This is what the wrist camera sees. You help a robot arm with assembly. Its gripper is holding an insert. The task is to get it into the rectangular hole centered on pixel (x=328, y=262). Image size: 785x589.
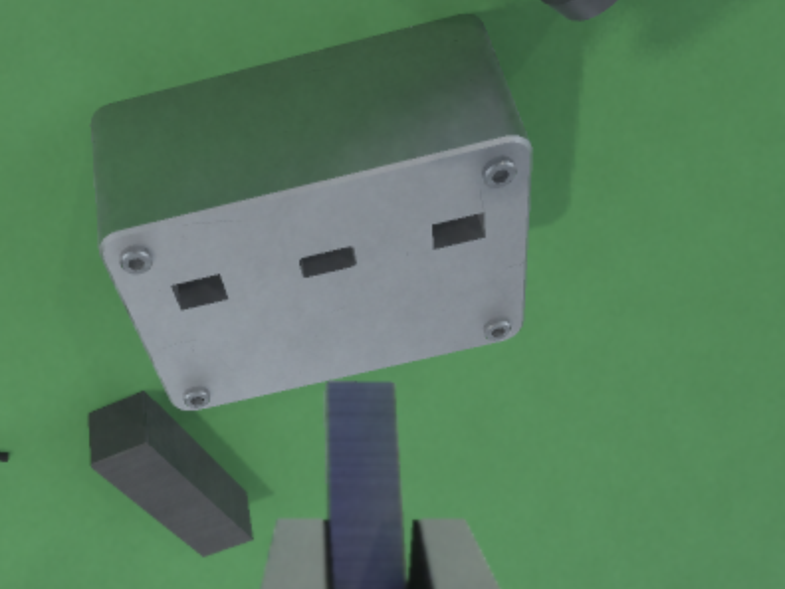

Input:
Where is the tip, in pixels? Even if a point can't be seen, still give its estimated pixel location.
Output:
[359, 388]
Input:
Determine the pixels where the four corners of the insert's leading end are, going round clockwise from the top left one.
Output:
[329, 381], [390, 381], [388, 396], [328, 396]
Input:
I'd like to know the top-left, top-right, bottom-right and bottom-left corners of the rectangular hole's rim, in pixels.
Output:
[298, 258], [353, 245], [357, 265], [302, 278]
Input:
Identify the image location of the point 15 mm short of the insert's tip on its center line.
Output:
[362, 487]
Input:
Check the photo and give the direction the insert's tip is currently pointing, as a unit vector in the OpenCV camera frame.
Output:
[0.00, -0.88, 0.48]
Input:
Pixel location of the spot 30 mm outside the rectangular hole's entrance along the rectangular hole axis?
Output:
[359, 405]
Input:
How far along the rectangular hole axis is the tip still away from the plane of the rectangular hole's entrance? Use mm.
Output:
41.5 mm
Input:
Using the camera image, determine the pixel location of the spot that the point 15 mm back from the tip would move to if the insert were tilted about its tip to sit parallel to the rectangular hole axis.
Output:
[380, 486]
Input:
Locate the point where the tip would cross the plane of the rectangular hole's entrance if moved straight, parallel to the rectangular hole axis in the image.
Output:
[310, 169]
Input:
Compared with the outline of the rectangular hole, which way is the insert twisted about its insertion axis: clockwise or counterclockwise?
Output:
It's twisted clockwise.
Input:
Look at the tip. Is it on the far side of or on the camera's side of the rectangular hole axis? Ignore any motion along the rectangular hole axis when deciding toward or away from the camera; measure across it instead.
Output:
camera's side
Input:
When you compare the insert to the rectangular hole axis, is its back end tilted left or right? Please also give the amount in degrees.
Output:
left, 8°
